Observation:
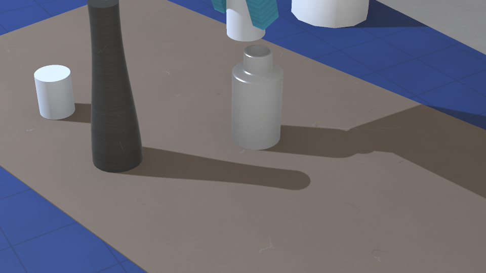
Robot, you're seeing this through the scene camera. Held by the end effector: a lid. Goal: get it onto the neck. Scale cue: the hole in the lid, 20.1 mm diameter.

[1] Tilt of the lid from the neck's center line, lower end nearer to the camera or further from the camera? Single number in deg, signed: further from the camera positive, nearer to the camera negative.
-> 1
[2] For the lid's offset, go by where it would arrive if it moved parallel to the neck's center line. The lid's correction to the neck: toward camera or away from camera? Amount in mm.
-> Toward camera, 8 mm.
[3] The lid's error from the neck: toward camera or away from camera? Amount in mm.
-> Away from camera, 8 mm.
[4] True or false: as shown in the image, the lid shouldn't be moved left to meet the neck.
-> True
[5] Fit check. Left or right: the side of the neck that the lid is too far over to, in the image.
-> Left
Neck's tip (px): [258, 50]
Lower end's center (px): [245, 33]
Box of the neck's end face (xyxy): [243, 44, 273, 57]
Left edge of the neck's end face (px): [243, 50]
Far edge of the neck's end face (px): [258, 44]
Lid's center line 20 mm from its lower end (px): [245, 3]
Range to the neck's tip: 46.5 cm
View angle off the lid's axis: 64°
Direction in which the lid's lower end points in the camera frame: [0.00, 0.82, 0.57]
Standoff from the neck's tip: 8 mm
